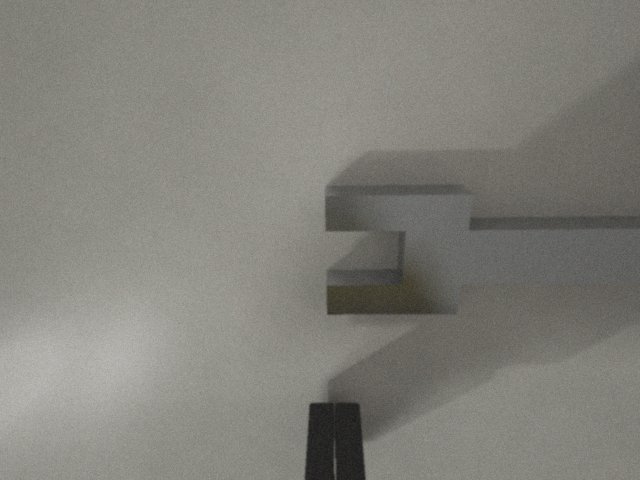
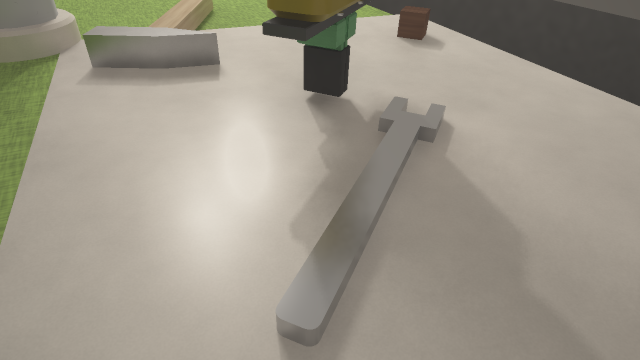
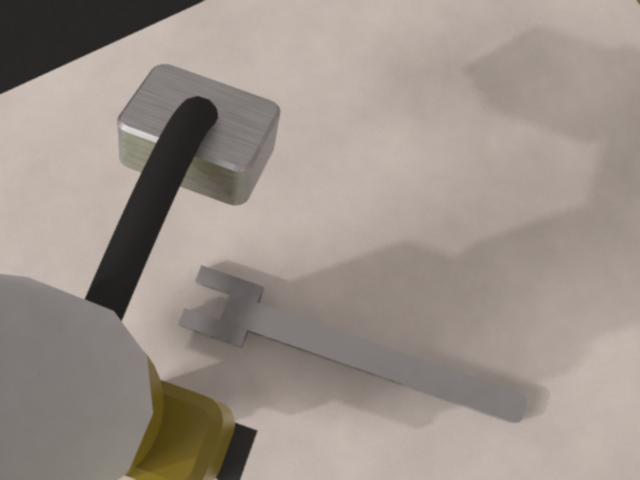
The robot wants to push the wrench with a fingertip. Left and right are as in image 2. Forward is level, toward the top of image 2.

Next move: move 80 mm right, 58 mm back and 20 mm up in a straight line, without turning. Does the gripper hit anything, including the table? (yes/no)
no
